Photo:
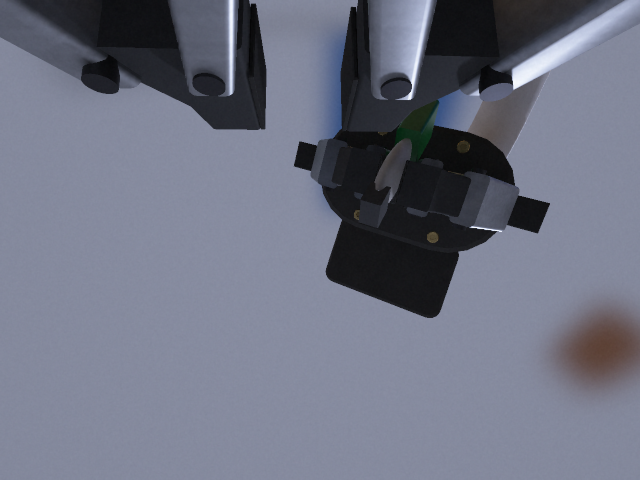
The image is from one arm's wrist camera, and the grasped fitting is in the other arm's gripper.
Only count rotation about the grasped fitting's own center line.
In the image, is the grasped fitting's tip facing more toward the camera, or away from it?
toward
